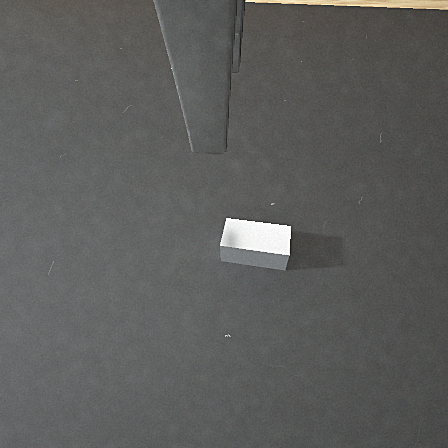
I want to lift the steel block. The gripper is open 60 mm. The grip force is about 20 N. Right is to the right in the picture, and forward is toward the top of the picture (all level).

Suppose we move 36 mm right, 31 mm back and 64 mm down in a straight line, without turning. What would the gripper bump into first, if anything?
Nothing
